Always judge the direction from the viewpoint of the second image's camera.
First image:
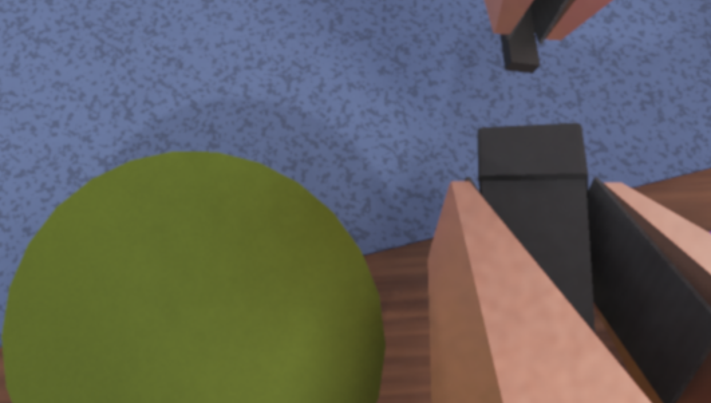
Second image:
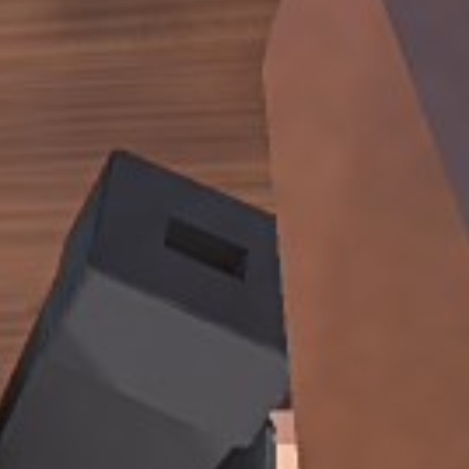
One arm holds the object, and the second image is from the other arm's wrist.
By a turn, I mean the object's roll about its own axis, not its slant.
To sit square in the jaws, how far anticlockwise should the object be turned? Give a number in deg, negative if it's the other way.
24
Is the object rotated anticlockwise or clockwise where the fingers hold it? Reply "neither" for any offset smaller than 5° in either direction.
clockwise
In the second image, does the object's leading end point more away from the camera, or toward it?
toward
